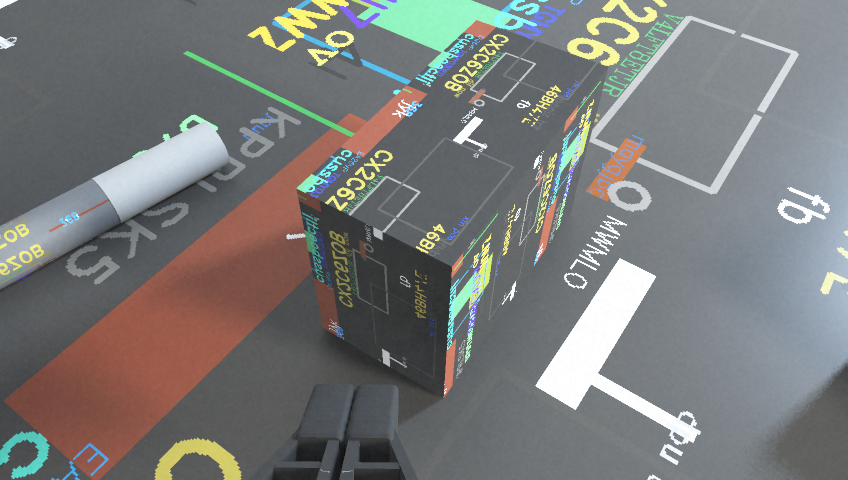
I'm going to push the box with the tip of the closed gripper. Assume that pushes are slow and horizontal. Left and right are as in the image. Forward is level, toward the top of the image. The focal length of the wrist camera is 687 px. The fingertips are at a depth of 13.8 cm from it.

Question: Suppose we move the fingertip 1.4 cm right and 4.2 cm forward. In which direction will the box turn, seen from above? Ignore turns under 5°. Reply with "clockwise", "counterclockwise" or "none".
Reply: none

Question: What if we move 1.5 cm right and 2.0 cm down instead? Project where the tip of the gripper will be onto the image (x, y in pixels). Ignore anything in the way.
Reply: (431, 463)

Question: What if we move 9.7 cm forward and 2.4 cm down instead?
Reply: (380, 172)
